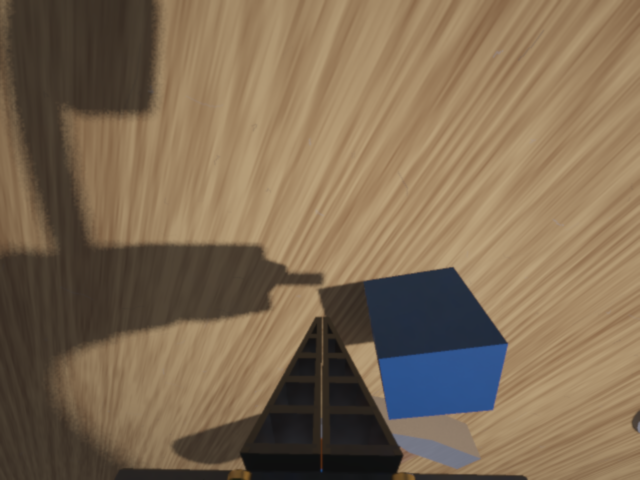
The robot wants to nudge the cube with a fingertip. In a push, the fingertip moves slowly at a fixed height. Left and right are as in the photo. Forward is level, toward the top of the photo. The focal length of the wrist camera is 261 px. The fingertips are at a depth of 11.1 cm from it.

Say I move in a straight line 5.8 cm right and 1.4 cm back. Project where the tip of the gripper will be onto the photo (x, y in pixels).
[450, 345]

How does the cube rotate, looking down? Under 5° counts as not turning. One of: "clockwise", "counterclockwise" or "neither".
clockwise

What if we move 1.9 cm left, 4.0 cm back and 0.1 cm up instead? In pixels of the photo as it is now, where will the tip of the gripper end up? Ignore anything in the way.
[283, 379]

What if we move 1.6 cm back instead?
[322, 346]
